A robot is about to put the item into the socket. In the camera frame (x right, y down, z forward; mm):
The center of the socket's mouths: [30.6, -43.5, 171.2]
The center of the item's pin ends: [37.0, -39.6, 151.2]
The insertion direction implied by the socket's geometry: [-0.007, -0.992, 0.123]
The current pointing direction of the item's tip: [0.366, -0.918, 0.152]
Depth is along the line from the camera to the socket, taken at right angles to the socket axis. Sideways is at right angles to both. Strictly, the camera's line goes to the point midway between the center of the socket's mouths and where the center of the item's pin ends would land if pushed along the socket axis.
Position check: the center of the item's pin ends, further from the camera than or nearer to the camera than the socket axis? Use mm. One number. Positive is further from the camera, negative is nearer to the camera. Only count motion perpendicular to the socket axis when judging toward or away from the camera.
-18
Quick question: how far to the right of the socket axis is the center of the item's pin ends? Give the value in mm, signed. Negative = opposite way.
10
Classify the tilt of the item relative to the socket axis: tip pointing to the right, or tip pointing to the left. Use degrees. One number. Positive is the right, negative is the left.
21
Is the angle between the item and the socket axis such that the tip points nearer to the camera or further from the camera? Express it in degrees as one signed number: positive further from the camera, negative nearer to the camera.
7
